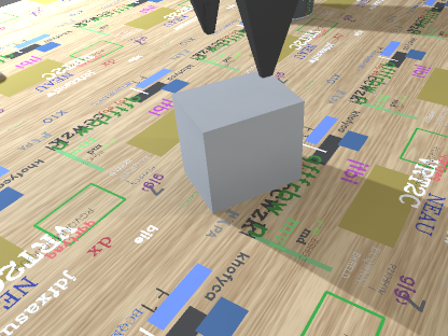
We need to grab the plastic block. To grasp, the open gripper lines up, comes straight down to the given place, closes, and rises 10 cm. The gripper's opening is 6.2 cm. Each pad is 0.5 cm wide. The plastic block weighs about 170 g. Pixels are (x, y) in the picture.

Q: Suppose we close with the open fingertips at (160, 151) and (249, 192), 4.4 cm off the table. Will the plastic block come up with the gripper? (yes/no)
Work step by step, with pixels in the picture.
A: Way in: clear.
Between the pads: nothing. They close 0.8 cm to the side of it.
Answer: no
